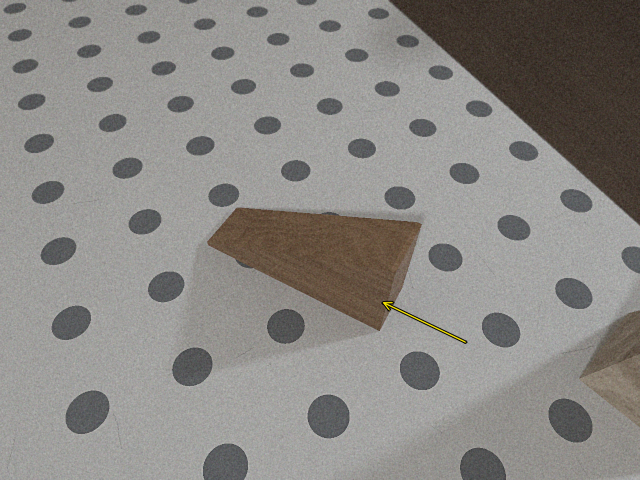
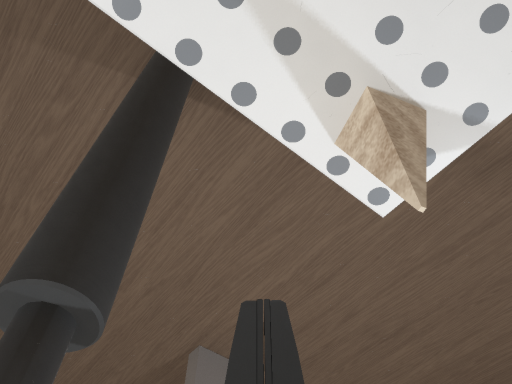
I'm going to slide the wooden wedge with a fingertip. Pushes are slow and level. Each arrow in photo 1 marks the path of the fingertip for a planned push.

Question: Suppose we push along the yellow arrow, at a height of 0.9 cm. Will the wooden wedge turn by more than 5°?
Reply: No.
